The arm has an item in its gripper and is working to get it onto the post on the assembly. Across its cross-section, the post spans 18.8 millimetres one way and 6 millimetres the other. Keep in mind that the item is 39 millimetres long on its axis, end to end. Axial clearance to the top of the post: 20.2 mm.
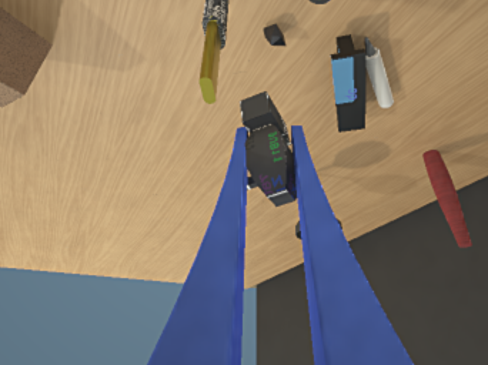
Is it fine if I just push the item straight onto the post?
No. Swing the item's back end 7° to the left and 3° further from the camera, pivoting on its leading end. Turn it 19° clockwise, as seen from its back end. Shift the item 25.3 mm to the left and 10.9 mm further from the camera. Then push it straight on.
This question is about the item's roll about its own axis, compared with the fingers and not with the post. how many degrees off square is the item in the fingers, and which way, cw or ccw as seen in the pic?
20° ccw
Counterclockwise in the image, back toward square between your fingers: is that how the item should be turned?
No
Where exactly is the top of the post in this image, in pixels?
[207, 91]
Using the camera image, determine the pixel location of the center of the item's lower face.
[263, 113]
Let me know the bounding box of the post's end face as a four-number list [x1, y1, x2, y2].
[199, 77, 215, 103]
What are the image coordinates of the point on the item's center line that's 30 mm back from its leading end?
[276, 175]
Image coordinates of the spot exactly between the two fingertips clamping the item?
[269, 132]
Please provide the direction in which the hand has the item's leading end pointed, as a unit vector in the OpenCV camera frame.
[-0.16, -0.74, 0.66]
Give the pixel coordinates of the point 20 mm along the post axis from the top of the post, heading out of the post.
[203, 125]
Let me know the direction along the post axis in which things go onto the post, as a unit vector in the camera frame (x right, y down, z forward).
[-0.02, -0.77, 0.63]
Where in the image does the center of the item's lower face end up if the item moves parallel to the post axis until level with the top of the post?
[262, 78]
